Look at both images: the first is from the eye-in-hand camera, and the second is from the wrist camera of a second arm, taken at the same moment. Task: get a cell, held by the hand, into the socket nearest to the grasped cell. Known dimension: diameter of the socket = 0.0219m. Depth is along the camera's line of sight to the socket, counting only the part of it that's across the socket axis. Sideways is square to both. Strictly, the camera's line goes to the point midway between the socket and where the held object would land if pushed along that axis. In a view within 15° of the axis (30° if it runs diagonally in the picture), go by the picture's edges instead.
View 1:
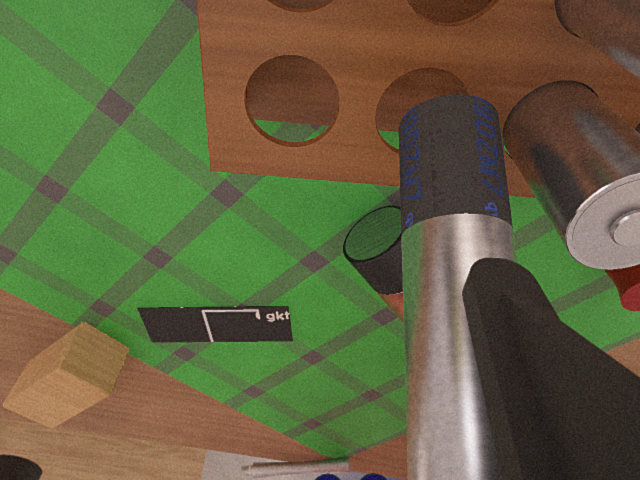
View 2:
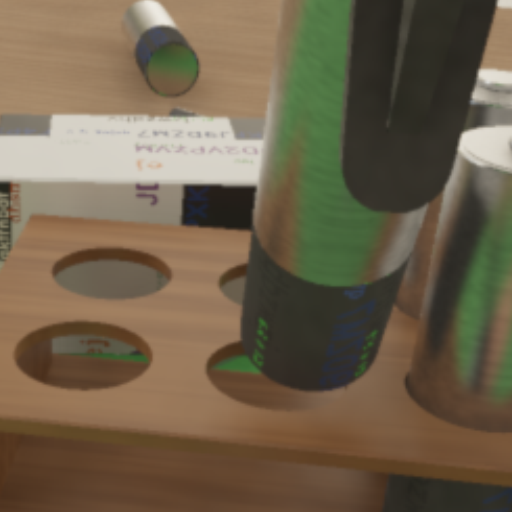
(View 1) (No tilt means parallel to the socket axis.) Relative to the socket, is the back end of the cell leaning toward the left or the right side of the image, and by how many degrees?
Toward the left side, 14 degrees
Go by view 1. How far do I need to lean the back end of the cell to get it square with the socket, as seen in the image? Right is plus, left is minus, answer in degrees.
14°
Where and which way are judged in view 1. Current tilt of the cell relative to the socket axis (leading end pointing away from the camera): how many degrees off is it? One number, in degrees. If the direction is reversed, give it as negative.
-25
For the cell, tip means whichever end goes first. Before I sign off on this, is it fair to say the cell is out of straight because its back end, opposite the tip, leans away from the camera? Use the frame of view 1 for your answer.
Yes
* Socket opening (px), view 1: x=422, y=115
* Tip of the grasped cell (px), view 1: x=447, y=125
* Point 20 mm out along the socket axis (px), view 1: x=437, y=158
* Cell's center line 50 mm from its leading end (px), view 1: x=464, y=359
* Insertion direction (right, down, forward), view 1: [0.03, -0.64, 0.77]
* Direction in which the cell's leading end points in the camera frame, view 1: [0.04, -0.93, 0.38]
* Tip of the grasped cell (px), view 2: x=309, y=333
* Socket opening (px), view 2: x=276, y=372
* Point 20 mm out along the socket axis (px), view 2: x=291, y=253
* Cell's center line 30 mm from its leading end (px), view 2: x=339, y=203
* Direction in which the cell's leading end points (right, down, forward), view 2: [0.04, 0.51, 0.86]
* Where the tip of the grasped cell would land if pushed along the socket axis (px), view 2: x=304, y=371
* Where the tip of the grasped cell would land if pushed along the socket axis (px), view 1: x=441, y=112
